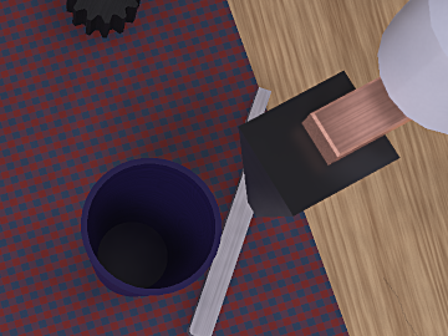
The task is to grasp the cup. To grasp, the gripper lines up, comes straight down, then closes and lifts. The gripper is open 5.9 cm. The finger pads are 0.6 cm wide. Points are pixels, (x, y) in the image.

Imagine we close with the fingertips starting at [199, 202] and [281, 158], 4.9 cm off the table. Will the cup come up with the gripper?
No
